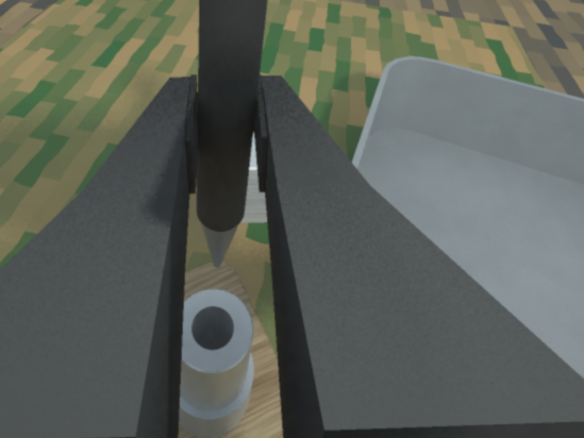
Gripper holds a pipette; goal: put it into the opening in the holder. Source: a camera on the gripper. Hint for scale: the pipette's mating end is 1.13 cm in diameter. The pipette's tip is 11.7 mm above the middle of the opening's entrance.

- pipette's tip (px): [217, 264]
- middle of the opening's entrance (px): [212, 327]
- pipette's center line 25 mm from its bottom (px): [220, 208]
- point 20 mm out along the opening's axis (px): [215, 287]
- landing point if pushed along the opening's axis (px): [215, 287]
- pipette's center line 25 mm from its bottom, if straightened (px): [220, 206]

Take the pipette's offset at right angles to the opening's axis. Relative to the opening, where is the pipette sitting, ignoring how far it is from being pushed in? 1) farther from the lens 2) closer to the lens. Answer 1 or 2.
1

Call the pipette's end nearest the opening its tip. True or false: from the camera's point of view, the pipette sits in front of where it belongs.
False

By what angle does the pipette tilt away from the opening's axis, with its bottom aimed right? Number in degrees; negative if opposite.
0

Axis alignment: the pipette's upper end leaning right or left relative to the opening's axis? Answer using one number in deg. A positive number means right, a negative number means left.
0

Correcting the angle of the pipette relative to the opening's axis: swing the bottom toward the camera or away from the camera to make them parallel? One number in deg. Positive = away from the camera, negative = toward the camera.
-1
